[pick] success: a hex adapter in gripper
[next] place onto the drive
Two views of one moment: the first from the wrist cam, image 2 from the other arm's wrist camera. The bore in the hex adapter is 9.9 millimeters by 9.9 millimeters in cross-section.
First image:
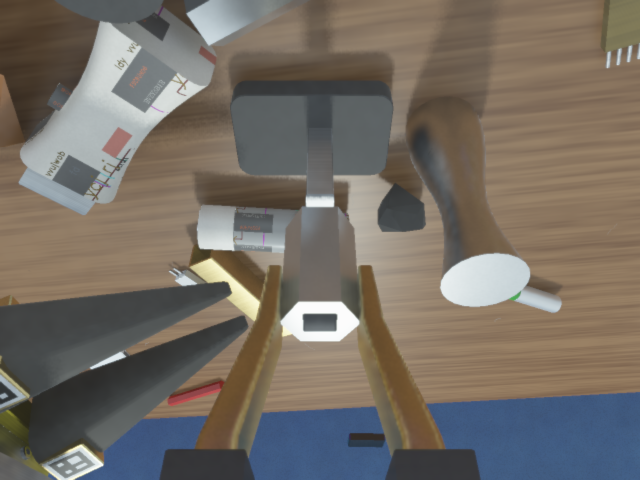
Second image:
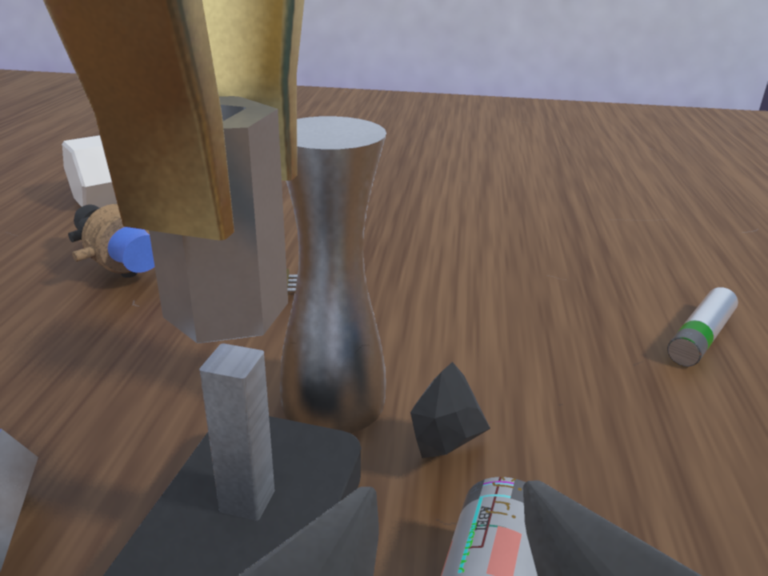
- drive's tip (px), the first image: [320, 204]
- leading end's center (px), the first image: [320, 227]
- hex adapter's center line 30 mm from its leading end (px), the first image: [320, 302]
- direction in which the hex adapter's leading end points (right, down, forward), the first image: [0.00, -0.74, 0.67]
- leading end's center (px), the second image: [227, 311]
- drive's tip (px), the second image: [232, 360]
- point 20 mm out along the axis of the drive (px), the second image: [222, 269]
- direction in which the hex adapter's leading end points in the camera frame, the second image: [-0.03, 0.87, 0.49]
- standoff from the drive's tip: 11.2 mm
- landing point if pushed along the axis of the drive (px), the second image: [232, 360]
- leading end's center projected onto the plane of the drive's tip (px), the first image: [320, 204]

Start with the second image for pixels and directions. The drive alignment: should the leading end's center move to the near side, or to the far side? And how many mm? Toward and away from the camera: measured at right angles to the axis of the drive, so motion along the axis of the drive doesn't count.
0.0 mm

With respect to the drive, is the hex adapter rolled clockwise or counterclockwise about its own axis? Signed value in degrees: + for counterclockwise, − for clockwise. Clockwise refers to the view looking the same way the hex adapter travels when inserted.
0
